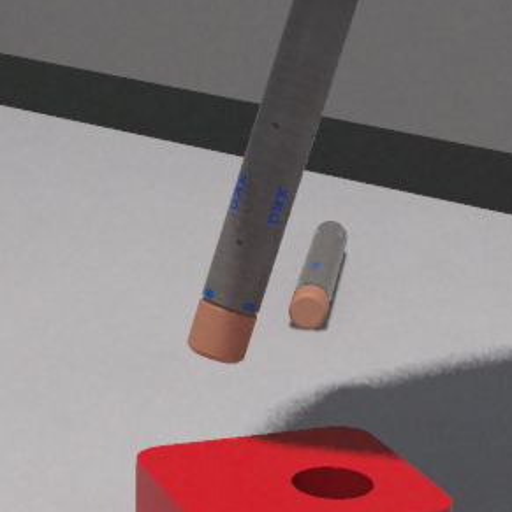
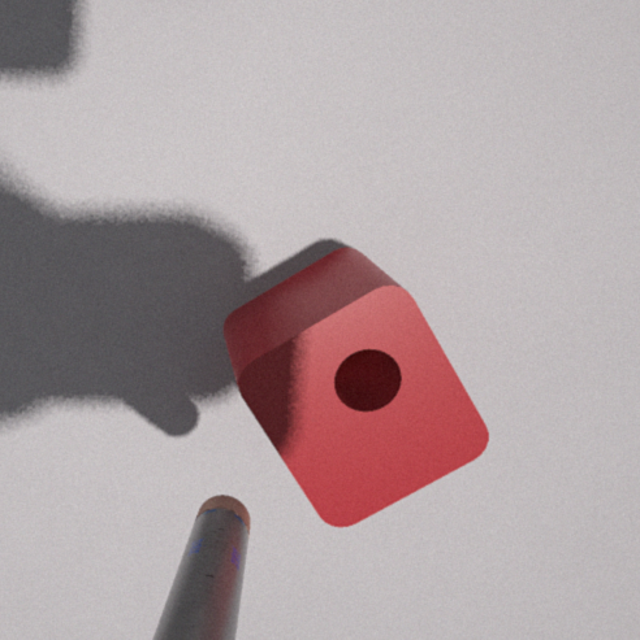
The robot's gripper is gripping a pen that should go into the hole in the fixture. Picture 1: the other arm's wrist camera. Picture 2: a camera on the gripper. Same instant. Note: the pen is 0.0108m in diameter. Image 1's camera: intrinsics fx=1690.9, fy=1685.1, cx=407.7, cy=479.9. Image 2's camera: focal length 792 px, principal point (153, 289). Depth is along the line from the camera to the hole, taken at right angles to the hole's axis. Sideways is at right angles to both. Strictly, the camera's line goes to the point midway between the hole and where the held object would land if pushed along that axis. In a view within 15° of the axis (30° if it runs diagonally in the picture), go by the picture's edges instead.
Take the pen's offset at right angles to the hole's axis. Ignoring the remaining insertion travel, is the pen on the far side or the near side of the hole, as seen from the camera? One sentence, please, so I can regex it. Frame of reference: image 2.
It is on the far side.
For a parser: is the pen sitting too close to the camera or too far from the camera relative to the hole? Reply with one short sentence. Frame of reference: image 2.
It is too far from the camera.
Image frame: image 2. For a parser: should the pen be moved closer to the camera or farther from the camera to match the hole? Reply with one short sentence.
It should be moved closer to the camera.
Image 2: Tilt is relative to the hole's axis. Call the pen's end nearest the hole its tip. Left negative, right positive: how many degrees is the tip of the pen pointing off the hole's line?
4°
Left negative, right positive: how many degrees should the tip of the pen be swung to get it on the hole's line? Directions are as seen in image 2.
-4°
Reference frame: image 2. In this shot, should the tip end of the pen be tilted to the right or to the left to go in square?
It should be tilted to the left.
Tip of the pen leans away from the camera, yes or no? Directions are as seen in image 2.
Yes
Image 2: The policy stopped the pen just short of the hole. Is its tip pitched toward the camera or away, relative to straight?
Its tip is pitched away from the camera.
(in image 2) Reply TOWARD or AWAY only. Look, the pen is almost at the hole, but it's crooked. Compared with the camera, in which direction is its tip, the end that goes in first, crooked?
AWAY
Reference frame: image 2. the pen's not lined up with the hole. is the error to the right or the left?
to the left
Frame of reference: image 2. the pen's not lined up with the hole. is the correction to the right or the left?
to the right
